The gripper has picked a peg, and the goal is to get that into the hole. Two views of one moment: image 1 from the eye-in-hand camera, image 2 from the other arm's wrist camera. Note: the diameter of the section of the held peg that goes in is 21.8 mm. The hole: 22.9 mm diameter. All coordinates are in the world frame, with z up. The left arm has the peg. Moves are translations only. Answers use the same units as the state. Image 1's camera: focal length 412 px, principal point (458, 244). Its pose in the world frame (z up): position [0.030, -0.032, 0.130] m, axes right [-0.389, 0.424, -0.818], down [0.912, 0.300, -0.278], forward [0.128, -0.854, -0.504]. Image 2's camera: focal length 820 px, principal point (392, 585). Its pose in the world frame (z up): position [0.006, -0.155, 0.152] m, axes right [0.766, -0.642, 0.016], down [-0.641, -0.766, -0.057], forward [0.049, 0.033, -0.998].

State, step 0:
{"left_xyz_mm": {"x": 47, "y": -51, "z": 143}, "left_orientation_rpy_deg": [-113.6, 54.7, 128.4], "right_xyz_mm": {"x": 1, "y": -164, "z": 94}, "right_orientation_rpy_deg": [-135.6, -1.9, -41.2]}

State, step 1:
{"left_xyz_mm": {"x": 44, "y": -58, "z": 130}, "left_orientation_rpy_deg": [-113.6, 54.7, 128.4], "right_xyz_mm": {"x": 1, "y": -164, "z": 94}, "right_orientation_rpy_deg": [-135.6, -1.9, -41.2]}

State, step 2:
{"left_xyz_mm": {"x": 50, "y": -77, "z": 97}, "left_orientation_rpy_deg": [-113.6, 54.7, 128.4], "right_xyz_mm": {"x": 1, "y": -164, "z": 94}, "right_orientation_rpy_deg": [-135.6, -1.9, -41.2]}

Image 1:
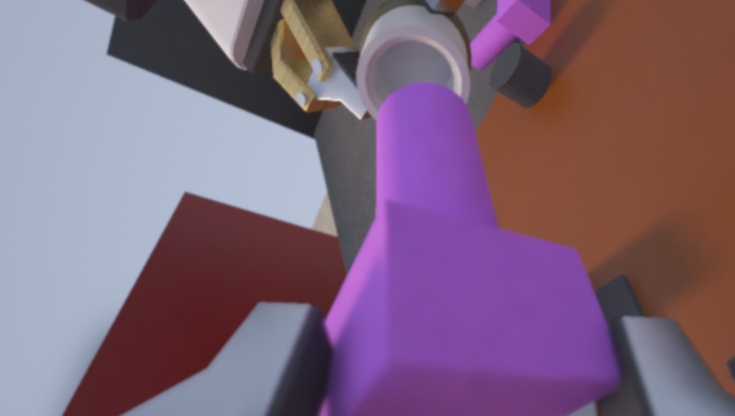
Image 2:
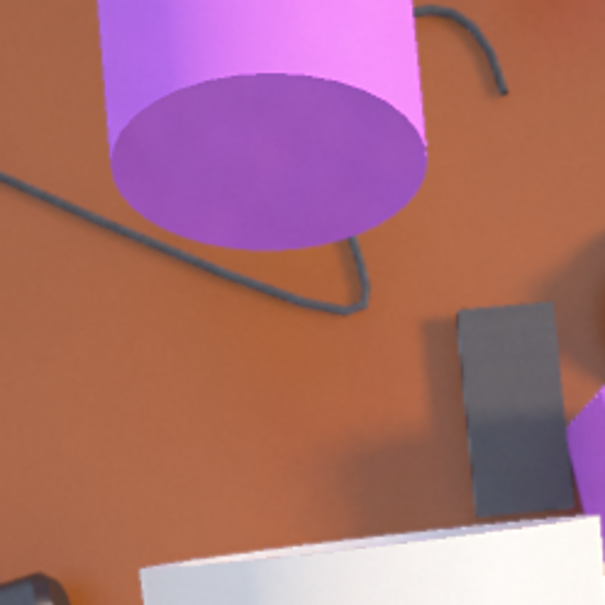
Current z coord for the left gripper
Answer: 97 mm
